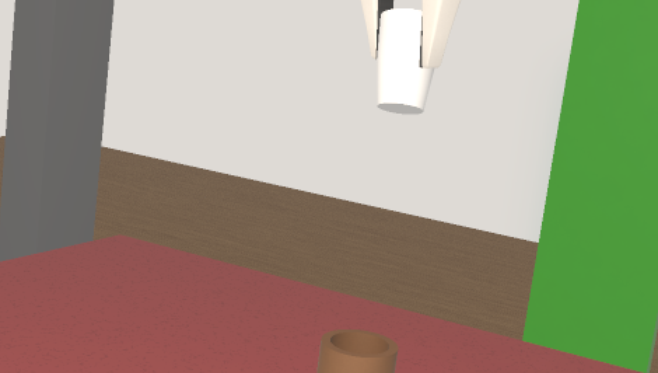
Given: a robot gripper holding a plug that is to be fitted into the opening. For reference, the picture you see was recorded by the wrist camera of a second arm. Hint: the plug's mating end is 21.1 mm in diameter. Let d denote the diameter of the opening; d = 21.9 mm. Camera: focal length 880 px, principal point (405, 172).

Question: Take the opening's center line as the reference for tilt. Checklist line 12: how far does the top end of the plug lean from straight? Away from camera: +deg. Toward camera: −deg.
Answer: 17°

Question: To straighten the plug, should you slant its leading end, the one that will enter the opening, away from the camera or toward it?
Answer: away

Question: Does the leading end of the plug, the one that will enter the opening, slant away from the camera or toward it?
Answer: toward

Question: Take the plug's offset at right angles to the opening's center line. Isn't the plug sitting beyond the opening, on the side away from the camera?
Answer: Yes

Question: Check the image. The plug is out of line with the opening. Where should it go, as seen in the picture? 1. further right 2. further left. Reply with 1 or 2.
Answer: 2

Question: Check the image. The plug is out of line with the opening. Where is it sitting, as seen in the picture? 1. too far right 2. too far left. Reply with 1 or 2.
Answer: 1
